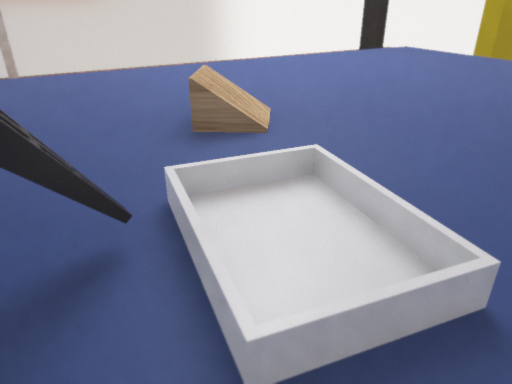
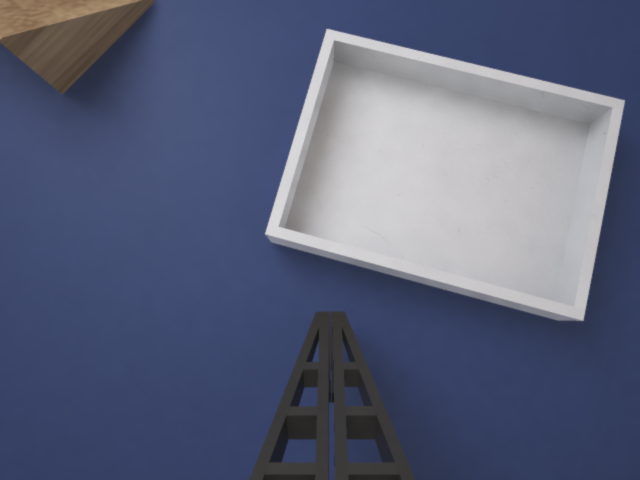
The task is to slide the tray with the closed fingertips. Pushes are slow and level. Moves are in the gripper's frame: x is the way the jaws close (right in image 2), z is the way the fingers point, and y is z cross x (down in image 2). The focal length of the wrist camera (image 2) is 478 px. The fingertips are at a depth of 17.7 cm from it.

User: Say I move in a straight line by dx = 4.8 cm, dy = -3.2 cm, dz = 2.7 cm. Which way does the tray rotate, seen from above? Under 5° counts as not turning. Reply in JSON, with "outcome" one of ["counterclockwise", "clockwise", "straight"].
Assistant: {"outcome": "counterclockwise"}

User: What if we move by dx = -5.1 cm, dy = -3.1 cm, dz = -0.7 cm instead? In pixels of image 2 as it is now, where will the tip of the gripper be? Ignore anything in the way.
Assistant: (175, 257)
